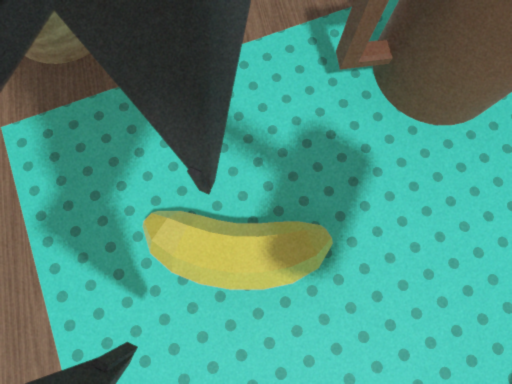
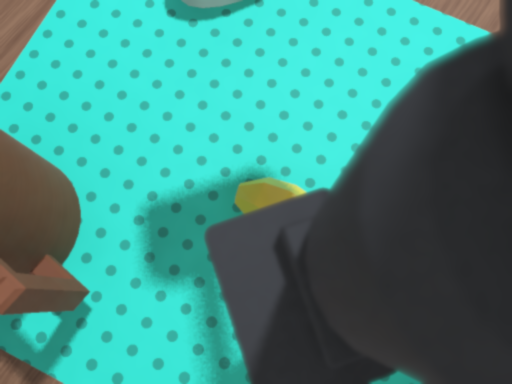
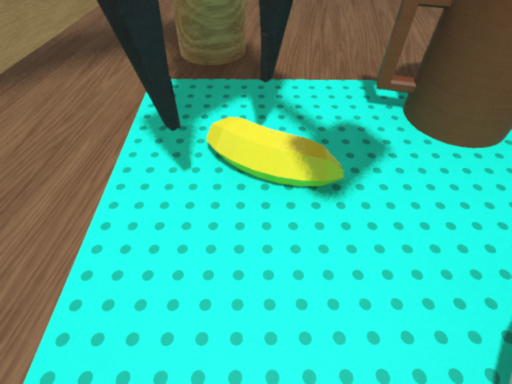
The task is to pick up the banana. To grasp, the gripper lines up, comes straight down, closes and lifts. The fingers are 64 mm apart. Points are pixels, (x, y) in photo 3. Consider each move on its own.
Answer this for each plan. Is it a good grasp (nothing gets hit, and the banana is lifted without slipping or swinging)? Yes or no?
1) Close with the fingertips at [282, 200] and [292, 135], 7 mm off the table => Yes
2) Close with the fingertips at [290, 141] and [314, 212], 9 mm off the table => Yes
